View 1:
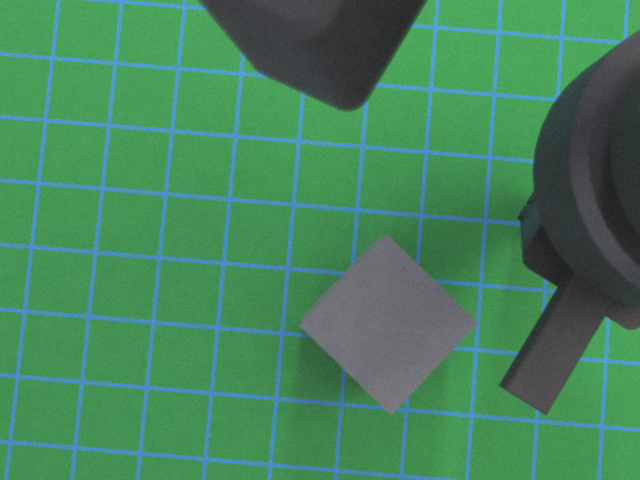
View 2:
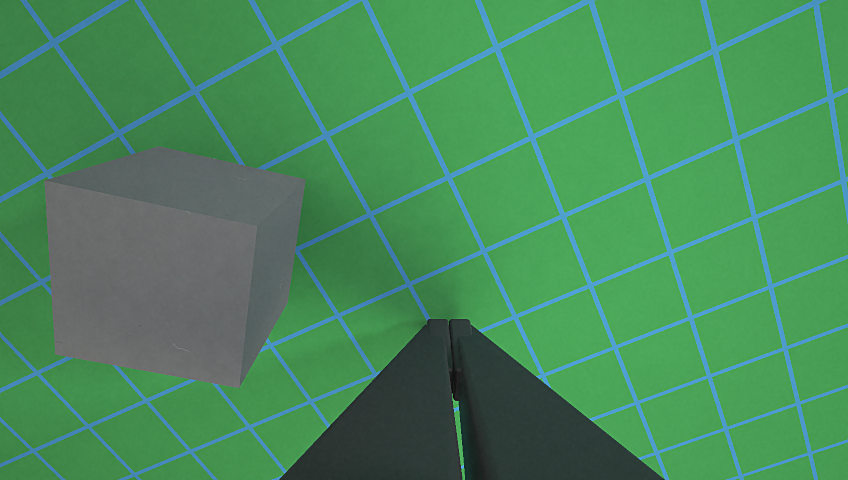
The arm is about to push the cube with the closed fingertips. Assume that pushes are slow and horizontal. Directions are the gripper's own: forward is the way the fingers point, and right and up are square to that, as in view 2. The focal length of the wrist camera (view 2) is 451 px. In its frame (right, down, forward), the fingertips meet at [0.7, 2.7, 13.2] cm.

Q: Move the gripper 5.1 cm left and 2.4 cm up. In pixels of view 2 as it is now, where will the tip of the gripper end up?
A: [264, 255]

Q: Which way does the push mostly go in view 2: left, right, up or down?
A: left

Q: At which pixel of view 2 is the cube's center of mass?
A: [195, 256]

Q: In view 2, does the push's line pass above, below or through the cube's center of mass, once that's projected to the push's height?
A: Through it

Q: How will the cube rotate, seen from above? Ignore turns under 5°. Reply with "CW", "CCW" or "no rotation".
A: no rotation
